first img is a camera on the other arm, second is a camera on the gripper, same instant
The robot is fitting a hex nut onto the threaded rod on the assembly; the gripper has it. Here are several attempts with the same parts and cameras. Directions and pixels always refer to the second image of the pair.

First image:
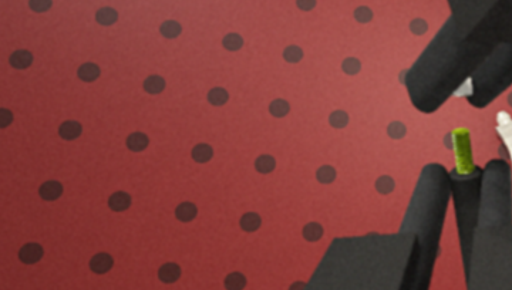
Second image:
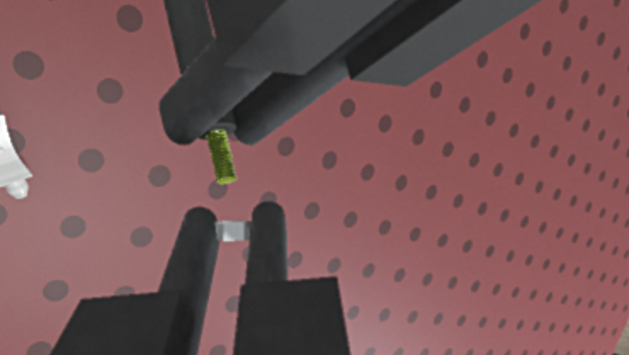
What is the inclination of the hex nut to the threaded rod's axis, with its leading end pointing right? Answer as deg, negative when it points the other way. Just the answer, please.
12

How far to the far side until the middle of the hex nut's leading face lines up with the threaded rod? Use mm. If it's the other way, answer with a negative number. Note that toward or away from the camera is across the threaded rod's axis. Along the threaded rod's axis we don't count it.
-1

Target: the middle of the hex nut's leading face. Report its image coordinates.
(234, 221)

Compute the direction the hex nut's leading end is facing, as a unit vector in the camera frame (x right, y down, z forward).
[0.00, -1.00, -0.08]

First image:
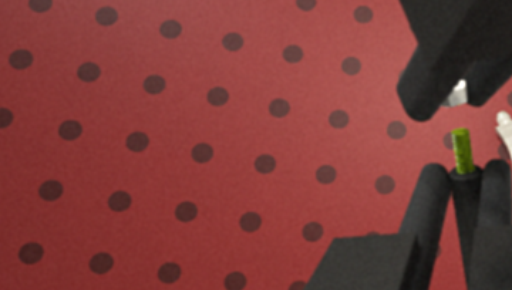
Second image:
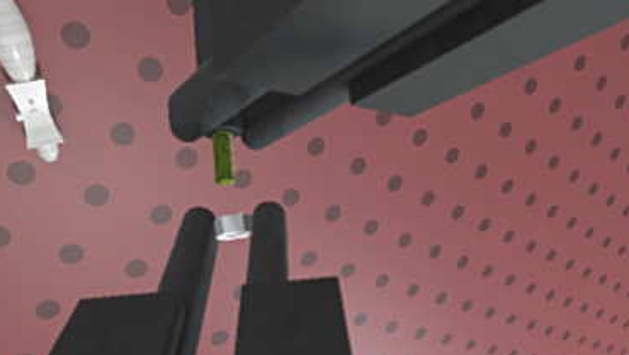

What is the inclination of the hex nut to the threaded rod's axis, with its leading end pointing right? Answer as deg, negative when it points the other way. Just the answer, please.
-5

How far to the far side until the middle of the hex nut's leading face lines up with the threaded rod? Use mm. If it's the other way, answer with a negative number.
0

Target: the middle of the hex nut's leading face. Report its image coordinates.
(232, 217)

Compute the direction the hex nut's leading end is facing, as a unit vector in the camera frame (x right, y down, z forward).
[-0.18, -0.97, 0.15]

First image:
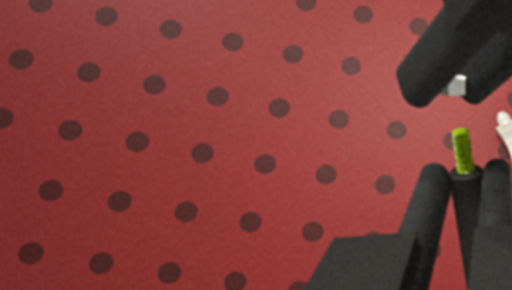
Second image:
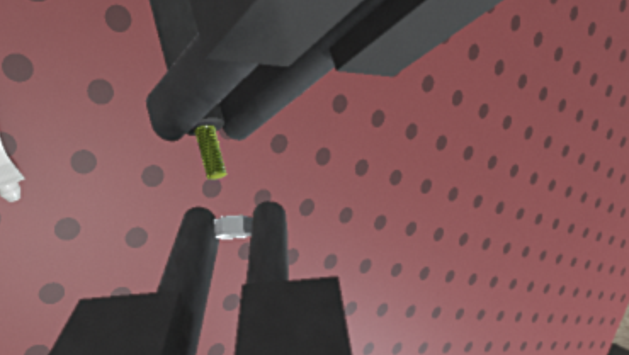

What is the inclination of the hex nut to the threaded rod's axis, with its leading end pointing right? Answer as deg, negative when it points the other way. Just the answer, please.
11

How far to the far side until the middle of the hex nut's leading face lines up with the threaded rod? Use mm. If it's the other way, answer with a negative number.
-1

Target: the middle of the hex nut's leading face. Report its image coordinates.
(233, 218)

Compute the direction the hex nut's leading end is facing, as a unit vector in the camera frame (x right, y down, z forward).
[-0.09, -0.99, 0.12]

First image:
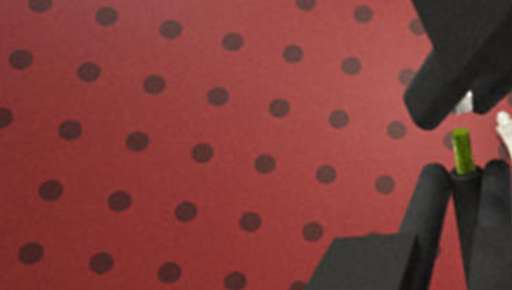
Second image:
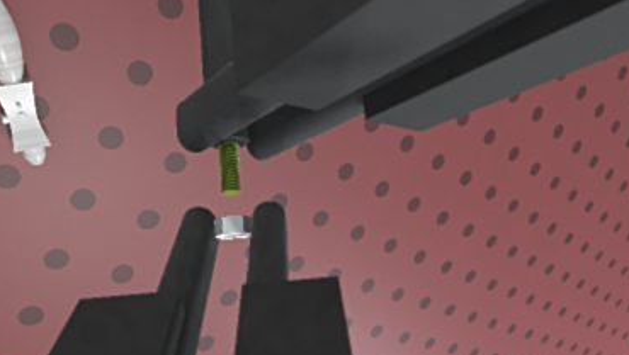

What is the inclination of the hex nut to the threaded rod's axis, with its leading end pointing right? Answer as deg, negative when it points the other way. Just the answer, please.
0

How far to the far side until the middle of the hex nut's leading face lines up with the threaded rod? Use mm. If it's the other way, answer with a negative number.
0

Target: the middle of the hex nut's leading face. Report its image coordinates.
(233, 218)

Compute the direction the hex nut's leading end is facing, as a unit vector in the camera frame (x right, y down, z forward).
[-0.09, -0.99, 0.12]

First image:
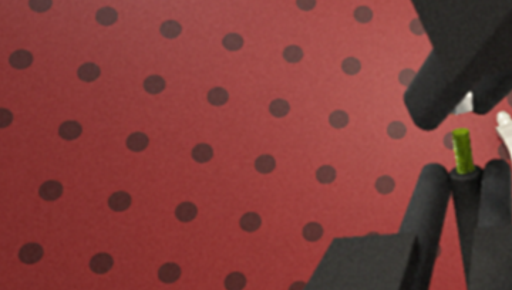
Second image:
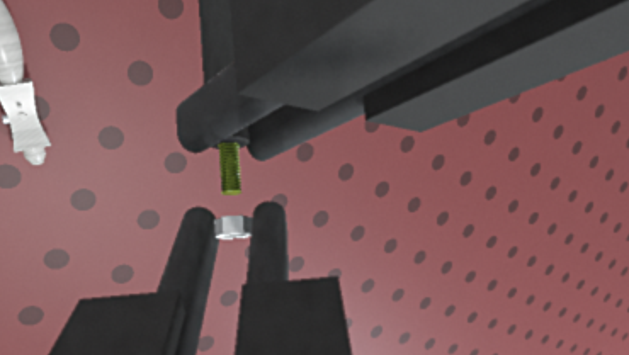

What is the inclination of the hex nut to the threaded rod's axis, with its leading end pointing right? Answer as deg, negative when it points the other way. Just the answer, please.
0

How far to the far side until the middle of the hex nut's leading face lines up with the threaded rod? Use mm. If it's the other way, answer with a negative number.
0

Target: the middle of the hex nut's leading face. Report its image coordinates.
(233, 218)

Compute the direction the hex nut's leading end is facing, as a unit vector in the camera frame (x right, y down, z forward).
[-0.09, -0.99, 0.13]
